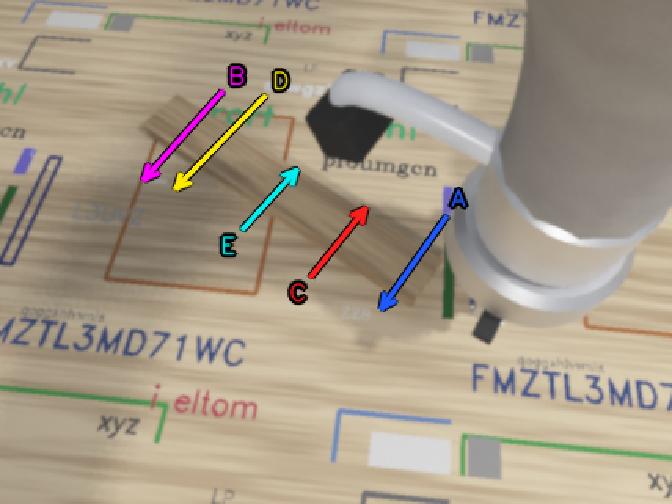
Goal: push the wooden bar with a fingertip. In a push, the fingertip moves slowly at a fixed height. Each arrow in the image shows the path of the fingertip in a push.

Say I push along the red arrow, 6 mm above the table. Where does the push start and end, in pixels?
From (311, 276) to (365, 209)

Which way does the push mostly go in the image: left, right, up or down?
up

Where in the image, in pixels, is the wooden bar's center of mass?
(283, 191)

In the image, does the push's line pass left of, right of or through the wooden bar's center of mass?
Right of it

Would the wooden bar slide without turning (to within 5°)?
No.
